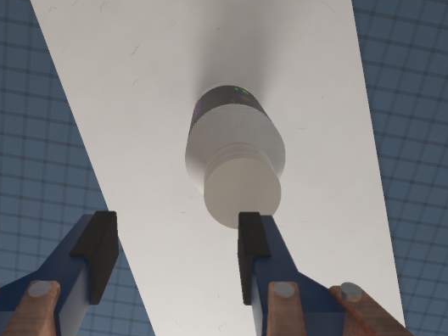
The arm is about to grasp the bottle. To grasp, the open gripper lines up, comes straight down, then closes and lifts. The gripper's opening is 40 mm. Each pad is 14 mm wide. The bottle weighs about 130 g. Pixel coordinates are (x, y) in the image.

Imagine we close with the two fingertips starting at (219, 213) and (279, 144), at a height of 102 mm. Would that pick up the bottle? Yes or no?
Yes
